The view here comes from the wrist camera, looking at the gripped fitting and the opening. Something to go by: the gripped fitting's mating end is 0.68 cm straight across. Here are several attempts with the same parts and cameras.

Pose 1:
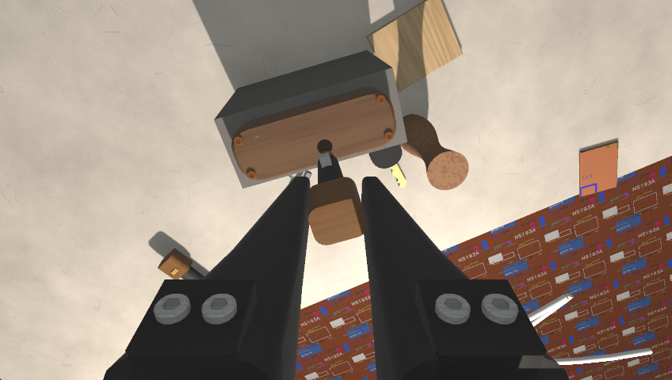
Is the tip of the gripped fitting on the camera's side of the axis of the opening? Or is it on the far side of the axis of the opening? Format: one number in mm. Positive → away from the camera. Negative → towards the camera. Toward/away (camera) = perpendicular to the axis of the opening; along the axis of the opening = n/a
0.2
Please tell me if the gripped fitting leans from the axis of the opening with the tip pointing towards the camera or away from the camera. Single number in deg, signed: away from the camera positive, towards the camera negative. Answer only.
0
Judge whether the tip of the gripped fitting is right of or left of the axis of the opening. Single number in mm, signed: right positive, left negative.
0.1
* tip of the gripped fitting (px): [326, 157]
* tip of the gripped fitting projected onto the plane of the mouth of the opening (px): [325, 146]
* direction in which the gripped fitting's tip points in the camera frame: [-0.08, -0.42, 0.90]

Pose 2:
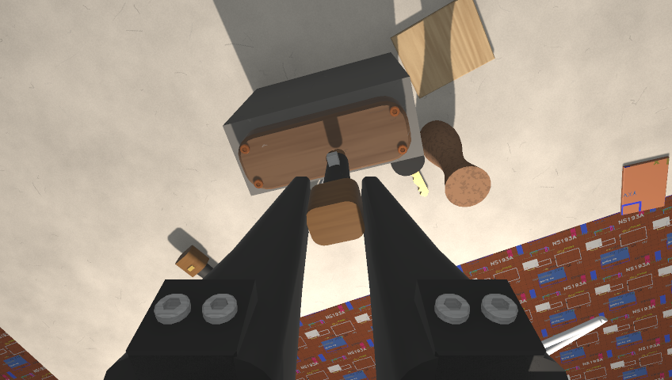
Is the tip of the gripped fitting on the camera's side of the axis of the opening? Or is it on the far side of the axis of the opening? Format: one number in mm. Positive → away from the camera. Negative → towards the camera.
-2.9
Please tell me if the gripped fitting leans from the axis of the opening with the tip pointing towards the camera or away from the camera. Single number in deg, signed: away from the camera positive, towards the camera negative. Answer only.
0
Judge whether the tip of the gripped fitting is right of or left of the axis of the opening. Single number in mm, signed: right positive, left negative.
2.0
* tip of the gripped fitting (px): [338, 155]
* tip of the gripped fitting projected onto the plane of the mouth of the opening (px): [338, 152]
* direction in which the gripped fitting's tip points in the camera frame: [0.02, -0.45, 0.89]

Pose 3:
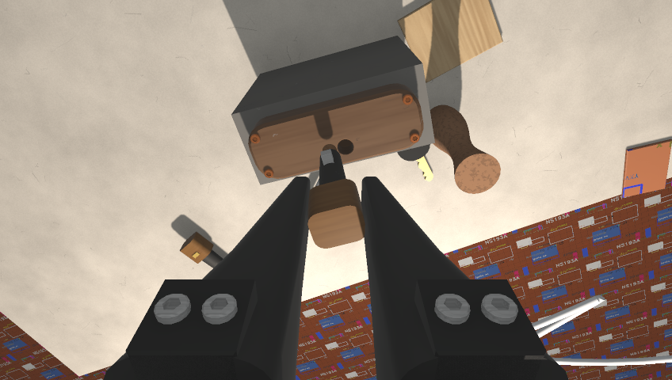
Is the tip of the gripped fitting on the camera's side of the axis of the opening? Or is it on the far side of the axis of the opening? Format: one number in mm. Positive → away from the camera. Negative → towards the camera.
-0.3
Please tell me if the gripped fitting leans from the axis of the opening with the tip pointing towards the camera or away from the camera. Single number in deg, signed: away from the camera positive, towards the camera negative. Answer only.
-1
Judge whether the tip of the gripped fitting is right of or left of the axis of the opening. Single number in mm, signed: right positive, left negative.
-7.6
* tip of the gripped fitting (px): [329, 150]
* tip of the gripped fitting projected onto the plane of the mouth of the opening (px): [329, 146]
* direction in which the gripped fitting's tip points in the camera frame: [-0.06, -0.50, 0.86]

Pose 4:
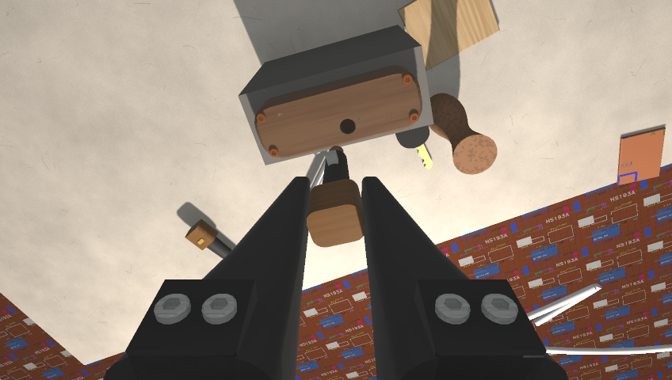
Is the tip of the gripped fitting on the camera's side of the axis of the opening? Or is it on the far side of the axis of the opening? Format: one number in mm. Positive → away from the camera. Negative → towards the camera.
6.5
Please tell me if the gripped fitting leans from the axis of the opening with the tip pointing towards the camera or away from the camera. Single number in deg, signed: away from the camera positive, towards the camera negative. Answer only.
0
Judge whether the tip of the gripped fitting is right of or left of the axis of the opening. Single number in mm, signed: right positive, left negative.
-5.9
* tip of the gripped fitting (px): [336, 151]
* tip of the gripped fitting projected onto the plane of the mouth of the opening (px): [336, 138]
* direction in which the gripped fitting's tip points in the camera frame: [0.00, -0.48, 0.87]
